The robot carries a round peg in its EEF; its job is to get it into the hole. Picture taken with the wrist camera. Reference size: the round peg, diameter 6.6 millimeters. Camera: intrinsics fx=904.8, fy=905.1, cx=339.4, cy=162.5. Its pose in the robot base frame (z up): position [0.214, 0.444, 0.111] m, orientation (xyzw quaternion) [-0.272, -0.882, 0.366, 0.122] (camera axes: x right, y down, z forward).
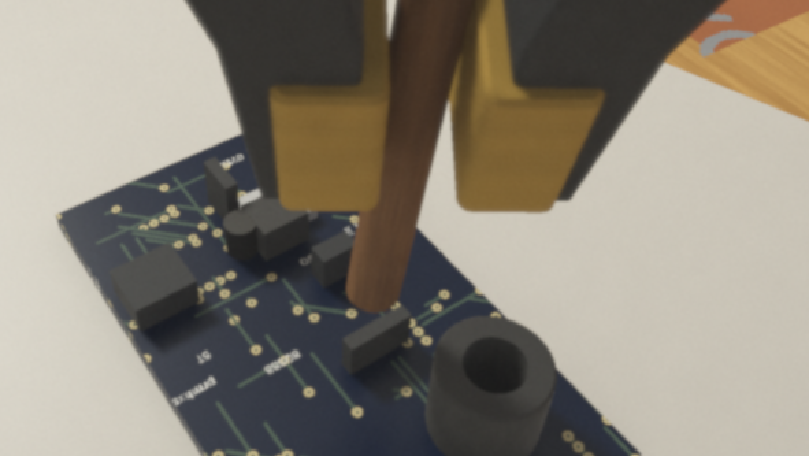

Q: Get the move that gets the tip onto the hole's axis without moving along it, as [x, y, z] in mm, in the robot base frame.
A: [-8.4, 14.2, 0.0]
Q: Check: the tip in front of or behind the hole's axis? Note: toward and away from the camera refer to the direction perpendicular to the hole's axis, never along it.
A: Behind
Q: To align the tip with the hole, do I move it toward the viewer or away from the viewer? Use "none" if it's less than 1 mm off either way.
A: Toward
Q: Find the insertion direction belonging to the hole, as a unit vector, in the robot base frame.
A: [0.00, 0.00, -1.00]
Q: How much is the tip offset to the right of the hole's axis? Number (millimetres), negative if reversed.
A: -16.1
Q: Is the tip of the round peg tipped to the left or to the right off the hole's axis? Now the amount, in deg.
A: Left, 5°
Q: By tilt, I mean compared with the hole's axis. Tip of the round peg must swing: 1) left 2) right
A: 2
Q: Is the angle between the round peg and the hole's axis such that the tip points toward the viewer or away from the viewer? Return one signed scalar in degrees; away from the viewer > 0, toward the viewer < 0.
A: 2
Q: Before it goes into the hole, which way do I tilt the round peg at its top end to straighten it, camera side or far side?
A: Far side
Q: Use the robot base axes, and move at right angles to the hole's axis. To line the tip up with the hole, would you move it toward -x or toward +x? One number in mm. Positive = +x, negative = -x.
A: -8.4
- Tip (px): (373, 289)
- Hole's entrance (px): (495, 364)
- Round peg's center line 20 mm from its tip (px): (395, 182)
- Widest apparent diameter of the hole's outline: 67 px
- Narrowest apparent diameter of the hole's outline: 55 px
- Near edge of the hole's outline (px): (492, 393)
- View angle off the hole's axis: 34°
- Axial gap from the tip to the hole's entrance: 5.7 mm
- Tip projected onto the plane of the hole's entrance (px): (371, 317)
